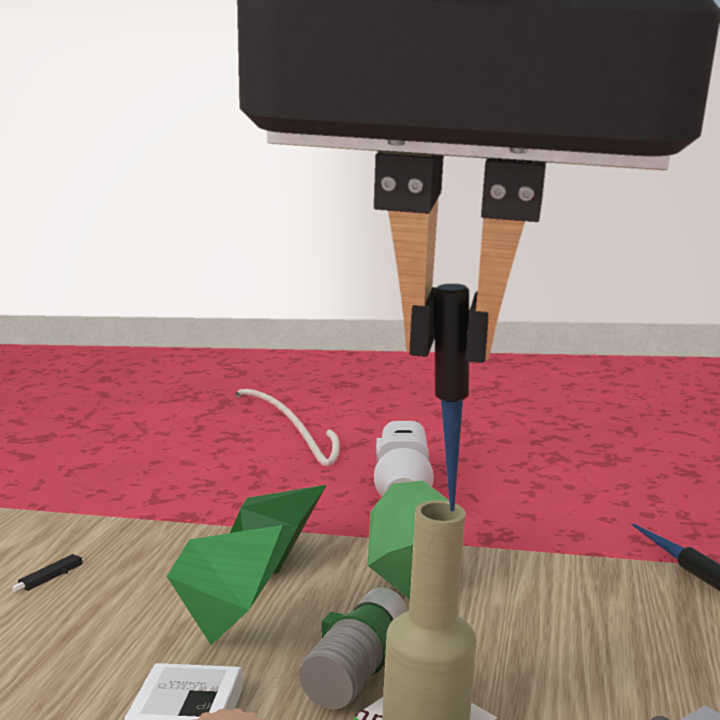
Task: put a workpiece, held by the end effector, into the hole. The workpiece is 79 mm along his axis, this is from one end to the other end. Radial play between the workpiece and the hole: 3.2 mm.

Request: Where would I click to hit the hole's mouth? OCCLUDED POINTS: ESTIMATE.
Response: (440, 511)
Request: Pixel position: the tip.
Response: (452, 510)
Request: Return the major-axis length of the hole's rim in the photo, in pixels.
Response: 40 px
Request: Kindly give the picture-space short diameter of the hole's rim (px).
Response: 18 px
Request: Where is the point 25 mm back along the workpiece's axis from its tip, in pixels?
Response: (452, 443)
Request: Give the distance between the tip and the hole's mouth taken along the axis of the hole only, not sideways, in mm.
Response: 3.7 mm
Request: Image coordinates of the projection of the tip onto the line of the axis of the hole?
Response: (441, 502)
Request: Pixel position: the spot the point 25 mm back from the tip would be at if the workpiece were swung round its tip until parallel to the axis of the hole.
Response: (457, 443)
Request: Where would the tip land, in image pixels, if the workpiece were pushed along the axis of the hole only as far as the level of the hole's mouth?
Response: (451, 520)
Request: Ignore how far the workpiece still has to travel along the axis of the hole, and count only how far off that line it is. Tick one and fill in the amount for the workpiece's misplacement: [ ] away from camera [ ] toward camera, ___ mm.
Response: Toward camera, 6.0 mm
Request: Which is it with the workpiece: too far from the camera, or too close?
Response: Too close to the camera, 6.0 mm.
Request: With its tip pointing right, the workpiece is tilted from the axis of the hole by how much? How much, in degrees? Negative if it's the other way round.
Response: 4
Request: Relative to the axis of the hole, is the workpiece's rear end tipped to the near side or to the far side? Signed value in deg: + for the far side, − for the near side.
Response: -1
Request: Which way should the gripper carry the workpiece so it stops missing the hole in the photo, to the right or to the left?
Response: It should carry it to the left.
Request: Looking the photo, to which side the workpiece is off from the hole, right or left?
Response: Right
